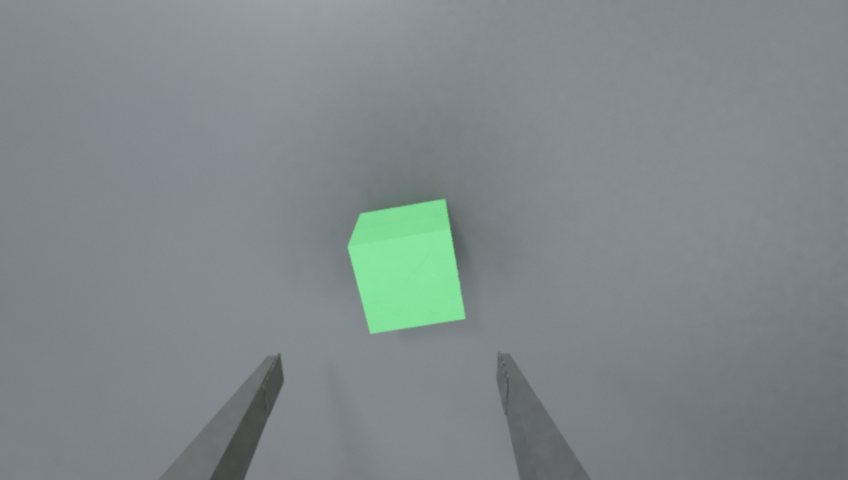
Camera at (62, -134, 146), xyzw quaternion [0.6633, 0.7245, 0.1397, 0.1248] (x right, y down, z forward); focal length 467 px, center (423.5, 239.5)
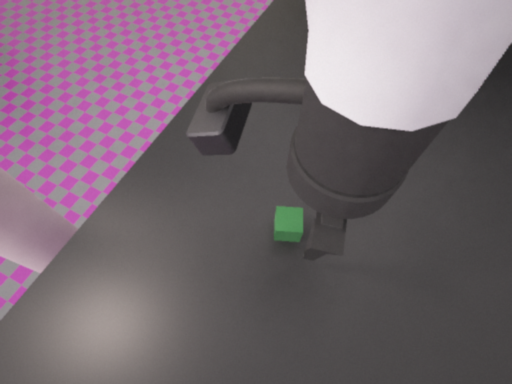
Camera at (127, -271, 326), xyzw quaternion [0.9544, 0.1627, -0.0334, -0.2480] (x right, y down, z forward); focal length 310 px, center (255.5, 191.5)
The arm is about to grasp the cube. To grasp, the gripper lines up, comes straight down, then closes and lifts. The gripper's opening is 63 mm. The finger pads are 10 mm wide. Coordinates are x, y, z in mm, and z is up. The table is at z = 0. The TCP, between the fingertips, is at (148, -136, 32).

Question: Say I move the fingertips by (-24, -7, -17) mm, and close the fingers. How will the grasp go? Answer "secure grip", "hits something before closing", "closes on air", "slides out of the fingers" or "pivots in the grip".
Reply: secure grip

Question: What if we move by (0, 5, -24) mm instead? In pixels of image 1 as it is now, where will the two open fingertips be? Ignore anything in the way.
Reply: (316, 324) and (500, 323)

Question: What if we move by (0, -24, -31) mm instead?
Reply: (238, 307) and (417, 306)
